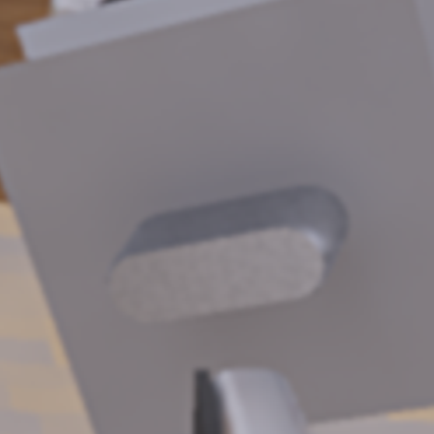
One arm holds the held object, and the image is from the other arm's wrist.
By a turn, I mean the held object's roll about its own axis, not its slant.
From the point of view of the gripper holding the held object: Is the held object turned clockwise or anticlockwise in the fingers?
Clockwise
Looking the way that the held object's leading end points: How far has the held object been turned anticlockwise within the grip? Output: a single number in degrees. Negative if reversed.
-32
